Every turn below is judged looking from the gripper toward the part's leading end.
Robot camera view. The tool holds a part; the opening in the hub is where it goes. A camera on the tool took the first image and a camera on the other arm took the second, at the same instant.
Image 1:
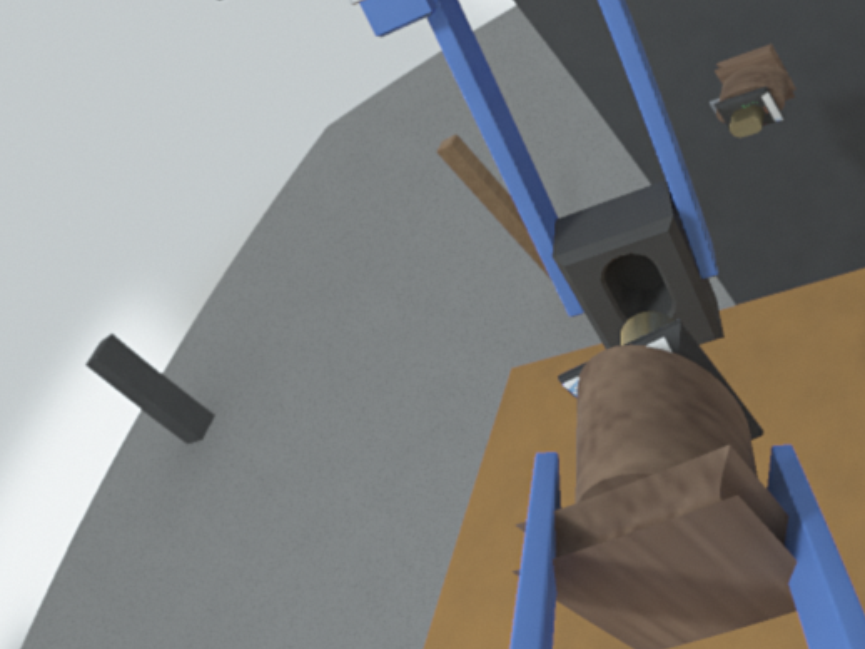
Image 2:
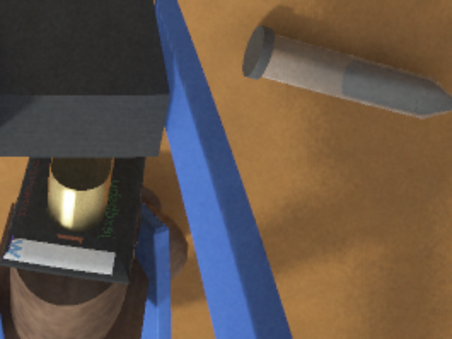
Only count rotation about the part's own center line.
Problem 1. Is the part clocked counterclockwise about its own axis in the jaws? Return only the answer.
yes
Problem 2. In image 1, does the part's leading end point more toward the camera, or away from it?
away
